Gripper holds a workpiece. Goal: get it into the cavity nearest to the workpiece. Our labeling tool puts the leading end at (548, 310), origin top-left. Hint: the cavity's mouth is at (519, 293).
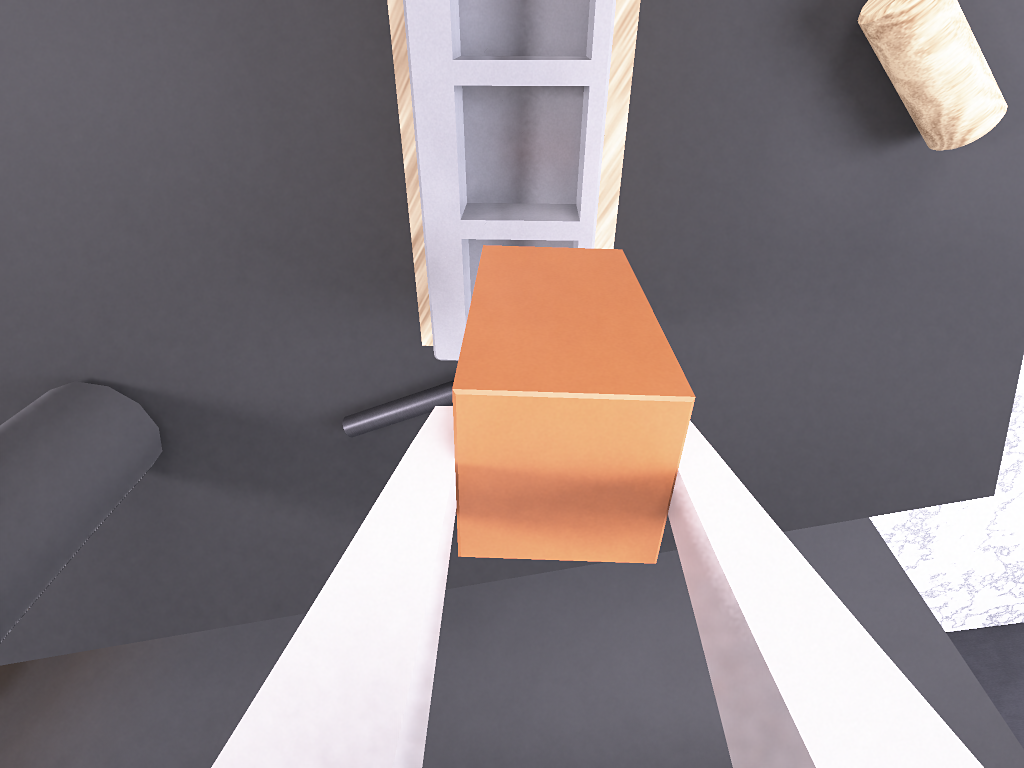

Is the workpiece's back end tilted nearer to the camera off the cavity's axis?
yes

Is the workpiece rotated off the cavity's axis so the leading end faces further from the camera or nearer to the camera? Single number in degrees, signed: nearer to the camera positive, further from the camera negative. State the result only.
-3

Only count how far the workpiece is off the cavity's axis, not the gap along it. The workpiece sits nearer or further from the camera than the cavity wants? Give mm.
Nearer, 10.1 mm.

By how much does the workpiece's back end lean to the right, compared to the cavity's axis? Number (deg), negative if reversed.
1

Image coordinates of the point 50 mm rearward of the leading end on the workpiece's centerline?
(555, 392)

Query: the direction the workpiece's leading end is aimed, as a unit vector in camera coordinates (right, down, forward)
[0.02, -0.51, 0.86]

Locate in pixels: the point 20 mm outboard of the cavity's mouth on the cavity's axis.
(517, 317)

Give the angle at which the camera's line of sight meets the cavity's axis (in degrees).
25°

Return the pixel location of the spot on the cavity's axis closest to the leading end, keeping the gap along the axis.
(516, 337)

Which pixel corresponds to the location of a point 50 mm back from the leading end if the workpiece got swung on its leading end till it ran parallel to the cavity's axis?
(552, 399)

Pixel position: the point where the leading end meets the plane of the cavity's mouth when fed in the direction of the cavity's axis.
(546, 269)
